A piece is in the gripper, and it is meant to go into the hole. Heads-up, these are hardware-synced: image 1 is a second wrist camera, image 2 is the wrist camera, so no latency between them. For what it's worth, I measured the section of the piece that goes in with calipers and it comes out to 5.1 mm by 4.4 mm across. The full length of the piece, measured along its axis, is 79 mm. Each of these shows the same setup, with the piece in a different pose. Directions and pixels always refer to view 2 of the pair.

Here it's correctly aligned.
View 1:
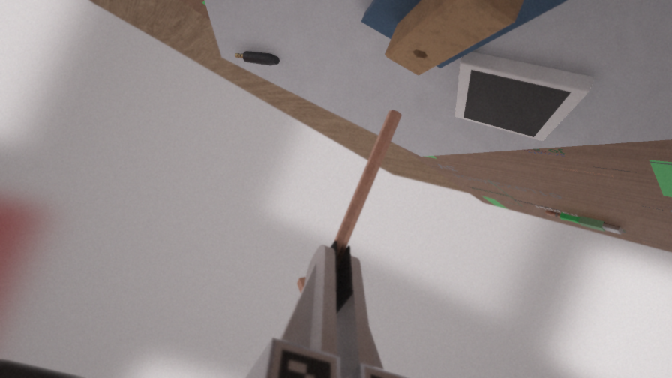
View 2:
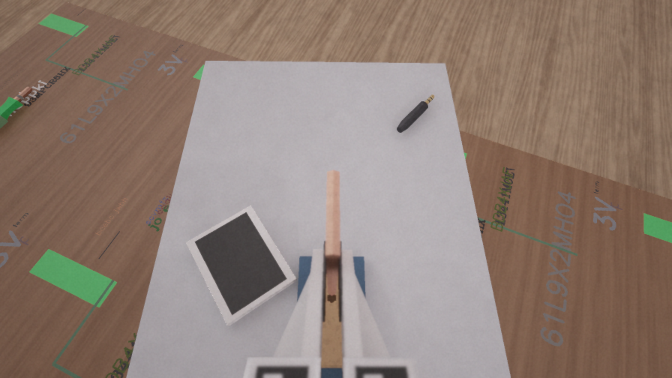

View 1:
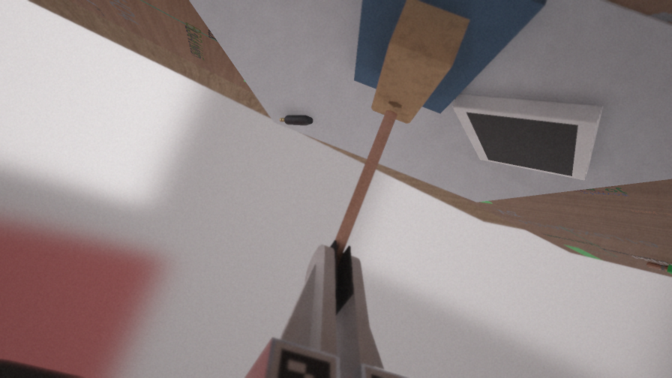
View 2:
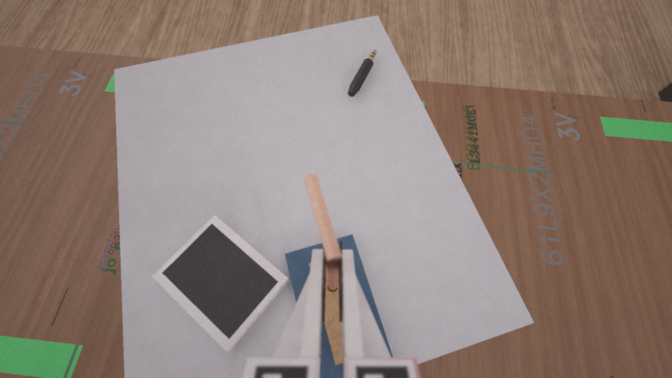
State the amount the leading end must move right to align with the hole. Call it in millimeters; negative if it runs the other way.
0
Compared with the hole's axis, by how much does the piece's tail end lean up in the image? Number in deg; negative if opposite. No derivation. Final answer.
-0.2
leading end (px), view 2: [332, 285]
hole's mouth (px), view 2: [332, 286]
